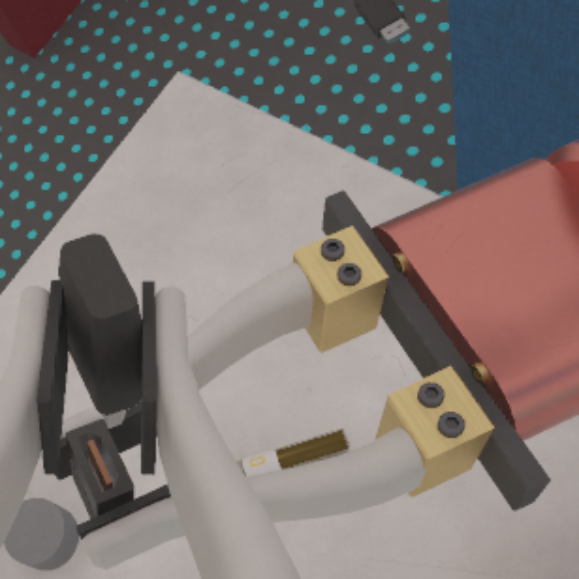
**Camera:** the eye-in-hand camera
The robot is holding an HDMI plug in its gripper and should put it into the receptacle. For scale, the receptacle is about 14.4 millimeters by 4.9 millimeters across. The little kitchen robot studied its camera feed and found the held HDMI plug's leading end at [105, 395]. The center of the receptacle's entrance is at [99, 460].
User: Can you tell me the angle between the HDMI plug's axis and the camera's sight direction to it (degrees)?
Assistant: 29
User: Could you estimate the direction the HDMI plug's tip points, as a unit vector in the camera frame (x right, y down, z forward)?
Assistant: [-0.02, 0.51, 0.86]
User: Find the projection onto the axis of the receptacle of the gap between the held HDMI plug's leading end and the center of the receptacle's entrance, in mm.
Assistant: 27.0
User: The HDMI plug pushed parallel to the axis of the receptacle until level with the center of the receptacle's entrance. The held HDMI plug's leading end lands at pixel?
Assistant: [109, 455]
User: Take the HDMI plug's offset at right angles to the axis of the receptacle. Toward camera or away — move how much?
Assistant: 0.8 mm toward the camera.
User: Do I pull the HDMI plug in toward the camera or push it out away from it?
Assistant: Pull it in toward the camera, 0.8 mm.
